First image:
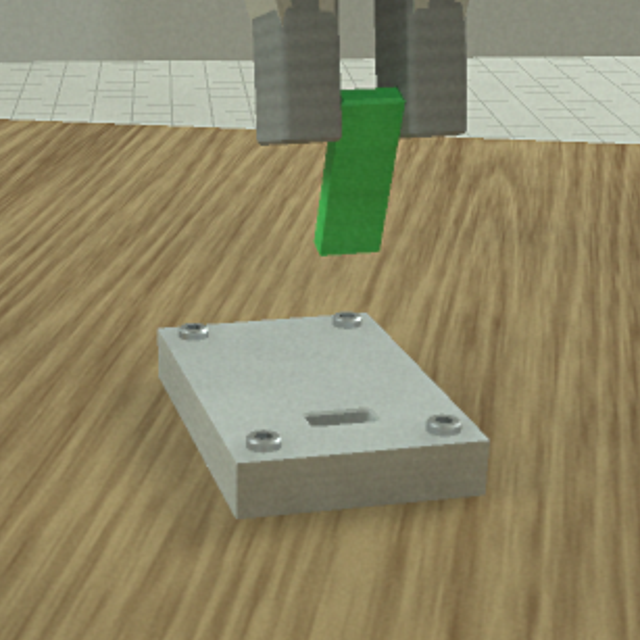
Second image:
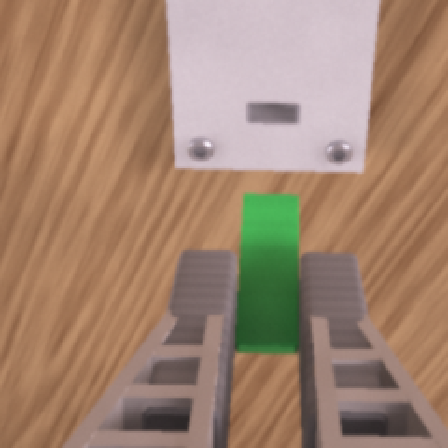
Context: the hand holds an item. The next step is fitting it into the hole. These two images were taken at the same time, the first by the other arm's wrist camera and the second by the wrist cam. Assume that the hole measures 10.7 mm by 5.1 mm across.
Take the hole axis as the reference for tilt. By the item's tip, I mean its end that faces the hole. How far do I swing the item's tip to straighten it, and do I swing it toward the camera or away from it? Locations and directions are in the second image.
19°, away from the camera
